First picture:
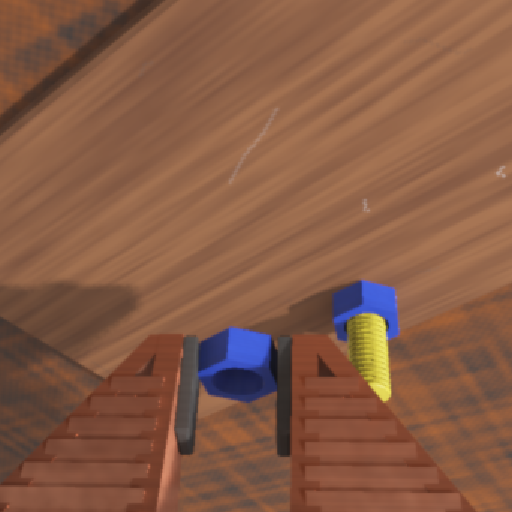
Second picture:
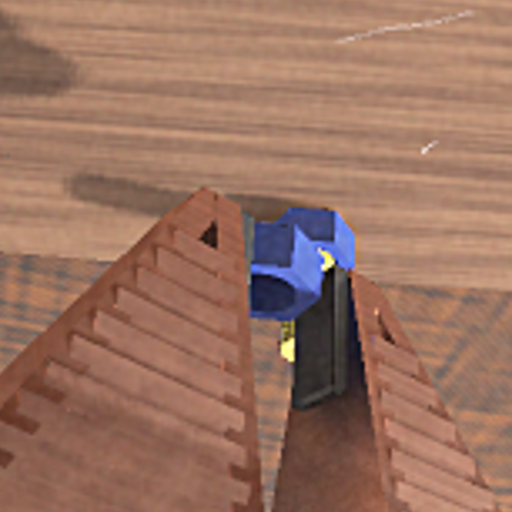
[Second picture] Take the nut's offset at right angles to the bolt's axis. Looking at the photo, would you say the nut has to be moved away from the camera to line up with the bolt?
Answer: Yes
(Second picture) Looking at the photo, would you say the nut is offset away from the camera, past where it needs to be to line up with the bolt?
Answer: No
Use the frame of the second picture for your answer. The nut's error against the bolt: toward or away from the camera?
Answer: Toward
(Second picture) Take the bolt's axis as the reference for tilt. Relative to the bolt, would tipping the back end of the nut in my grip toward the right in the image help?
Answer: Yes
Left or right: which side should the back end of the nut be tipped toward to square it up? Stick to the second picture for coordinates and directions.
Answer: Right
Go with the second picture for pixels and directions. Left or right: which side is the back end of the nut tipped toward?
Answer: Left
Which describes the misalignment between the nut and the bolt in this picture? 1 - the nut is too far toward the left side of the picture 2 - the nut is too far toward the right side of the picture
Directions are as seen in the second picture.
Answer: 1
